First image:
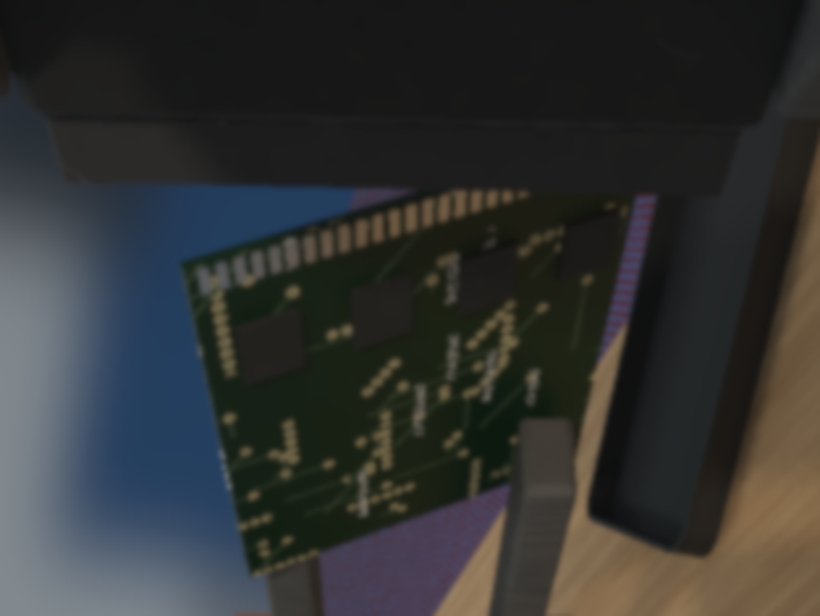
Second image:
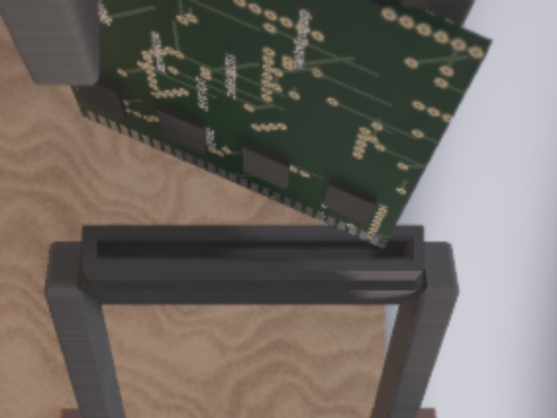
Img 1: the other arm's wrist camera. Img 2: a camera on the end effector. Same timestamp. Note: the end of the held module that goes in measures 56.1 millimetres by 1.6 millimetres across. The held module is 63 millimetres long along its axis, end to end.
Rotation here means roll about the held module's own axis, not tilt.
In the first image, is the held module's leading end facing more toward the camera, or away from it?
Toward
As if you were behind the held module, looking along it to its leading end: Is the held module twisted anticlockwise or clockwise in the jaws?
Clockwise
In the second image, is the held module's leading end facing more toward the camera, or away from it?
Away
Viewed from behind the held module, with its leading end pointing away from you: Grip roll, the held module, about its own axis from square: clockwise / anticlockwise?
Clockwise
